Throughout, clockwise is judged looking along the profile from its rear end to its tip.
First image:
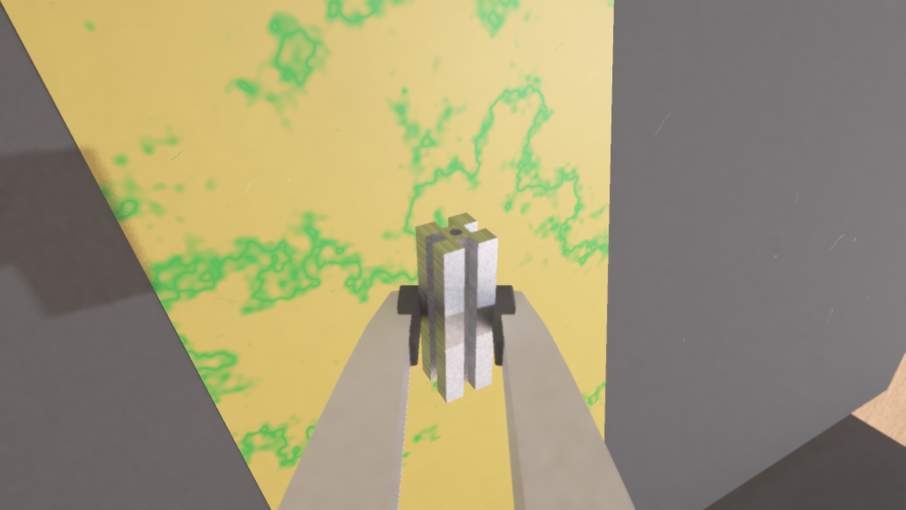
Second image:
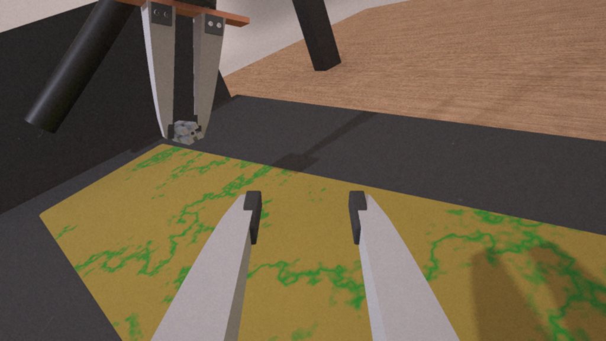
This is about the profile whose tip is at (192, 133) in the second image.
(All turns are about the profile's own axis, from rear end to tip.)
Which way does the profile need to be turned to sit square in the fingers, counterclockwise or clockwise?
counterclockwise
